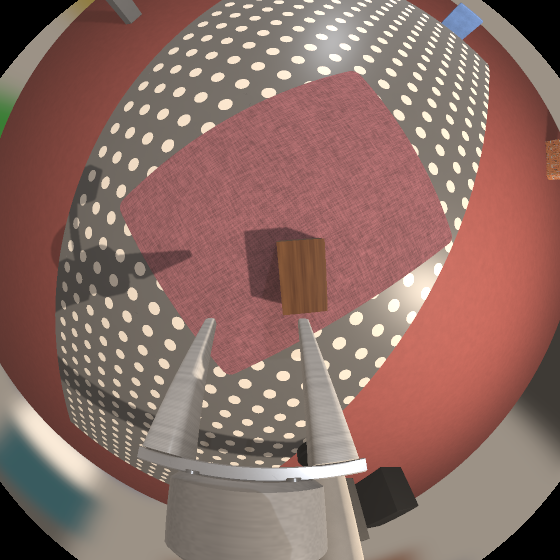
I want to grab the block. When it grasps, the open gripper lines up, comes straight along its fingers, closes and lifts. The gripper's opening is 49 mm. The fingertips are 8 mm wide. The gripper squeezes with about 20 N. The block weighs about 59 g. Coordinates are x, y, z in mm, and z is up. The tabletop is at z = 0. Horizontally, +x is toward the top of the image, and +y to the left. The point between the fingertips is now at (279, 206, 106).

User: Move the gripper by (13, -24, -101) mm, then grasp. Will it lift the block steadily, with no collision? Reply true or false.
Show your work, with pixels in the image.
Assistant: Open fingertips: (263, 271) and (311, 270)
Their height above the table: 5 mm
Way in: a finger hits the block at (319, 293).
Answer: false

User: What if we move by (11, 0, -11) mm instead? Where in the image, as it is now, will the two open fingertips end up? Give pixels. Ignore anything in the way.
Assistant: (218, 299) and (296, 299)

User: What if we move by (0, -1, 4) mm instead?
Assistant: (215, 324) and (300, 324)

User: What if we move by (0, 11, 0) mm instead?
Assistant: (198, 320) and (279, 322)

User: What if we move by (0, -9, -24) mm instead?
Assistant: (237, 308) and (307, 307)

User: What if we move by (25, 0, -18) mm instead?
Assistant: (220, 274) and (296, 273)

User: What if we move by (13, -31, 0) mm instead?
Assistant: (266, 300) and (350, 299)

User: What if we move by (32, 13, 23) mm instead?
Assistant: (172, 276) and (274, 274)

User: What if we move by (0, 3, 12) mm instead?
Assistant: (205, 330) and (295, 331)
